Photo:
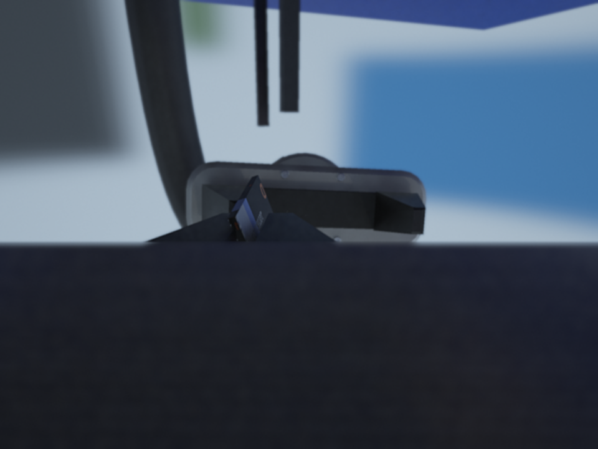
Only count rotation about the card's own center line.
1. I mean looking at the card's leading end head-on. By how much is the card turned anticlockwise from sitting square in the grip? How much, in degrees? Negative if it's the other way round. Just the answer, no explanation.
-18
